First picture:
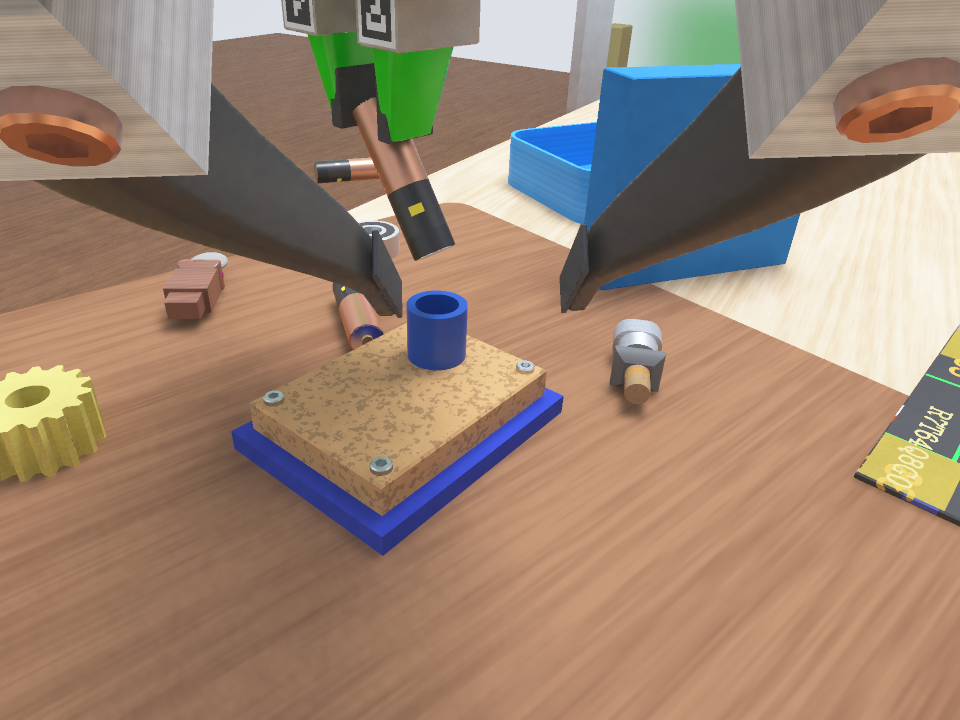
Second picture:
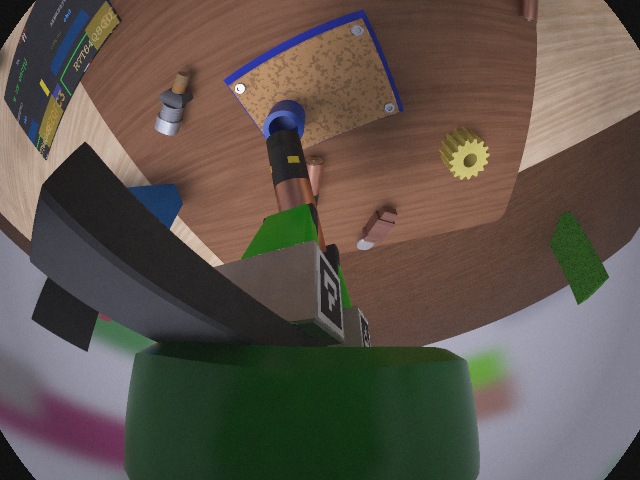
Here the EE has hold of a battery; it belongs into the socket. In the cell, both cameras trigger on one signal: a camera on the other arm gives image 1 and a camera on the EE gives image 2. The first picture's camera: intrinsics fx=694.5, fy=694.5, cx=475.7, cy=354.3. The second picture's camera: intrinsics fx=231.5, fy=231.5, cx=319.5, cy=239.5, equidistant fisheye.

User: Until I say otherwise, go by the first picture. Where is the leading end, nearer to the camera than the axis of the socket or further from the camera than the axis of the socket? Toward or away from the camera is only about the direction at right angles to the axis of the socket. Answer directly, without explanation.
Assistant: nearer
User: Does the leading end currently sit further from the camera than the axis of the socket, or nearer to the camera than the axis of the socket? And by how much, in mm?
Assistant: nearer, 4.9 mm
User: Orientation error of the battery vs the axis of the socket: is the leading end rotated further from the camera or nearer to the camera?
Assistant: nearer
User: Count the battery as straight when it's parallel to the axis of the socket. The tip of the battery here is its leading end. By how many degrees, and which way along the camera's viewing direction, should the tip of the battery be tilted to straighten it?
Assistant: 26° away from the camera
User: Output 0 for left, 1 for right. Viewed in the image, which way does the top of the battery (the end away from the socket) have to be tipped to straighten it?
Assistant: 1
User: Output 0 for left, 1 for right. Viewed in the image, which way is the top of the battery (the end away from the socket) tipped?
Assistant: 0
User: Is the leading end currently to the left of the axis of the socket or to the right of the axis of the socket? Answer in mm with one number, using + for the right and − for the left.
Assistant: -0.8
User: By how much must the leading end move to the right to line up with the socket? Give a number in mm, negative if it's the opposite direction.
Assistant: +0.8
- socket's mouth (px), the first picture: (437, 304)
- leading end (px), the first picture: (435, 253)
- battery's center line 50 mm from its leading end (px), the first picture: (373, 103)
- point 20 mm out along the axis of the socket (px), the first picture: (437, 249)
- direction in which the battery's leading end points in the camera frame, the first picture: [0.38, 0.92, 0.11]
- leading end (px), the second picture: (282, 139)
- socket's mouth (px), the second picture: (283, 129)
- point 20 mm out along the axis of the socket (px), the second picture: (278, 147)
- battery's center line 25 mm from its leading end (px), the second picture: (293, 192)
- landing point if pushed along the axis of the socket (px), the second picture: (287, 121)
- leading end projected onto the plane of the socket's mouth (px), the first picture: (434, 310)
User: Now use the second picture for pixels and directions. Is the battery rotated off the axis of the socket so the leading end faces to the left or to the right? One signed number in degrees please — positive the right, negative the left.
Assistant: -22
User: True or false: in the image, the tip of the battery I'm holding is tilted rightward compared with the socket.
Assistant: False
